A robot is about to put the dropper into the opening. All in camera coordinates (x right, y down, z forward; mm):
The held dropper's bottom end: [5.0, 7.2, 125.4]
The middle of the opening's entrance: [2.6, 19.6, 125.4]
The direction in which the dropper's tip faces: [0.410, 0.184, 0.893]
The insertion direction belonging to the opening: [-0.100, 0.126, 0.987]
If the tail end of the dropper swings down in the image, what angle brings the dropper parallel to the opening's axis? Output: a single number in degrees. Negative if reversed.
4
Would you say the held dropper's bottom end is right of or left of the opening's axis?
Right
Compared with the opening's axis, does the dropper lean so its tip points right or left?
Right
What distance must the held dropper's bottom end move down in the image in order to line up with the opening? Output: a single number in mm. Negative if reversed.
12
